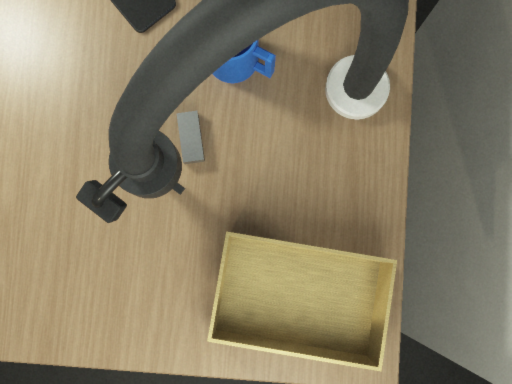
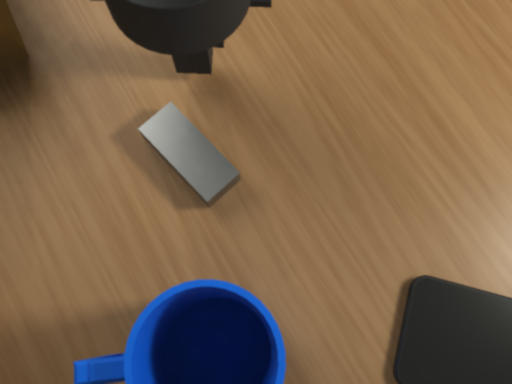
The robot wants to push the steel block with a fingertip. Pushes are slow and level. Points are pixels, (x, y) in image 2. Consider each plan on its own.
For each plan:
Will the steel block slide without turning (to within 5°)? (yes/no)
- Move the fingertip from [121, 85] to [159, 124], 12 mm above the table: yes
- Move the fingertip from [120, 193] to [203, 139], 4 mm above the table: no
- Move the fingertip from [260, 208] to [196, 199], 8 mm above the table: no
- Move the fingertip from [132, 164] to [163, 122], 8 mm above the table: no
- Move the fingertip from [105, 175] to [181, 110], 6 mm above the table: no
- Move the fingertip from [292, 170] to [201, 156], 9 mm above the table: no
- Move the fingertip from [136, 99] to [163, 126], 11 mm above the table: yes
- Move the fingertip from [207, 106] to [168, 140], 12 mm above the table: no
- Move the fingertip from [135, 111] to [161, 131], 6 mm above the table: yes
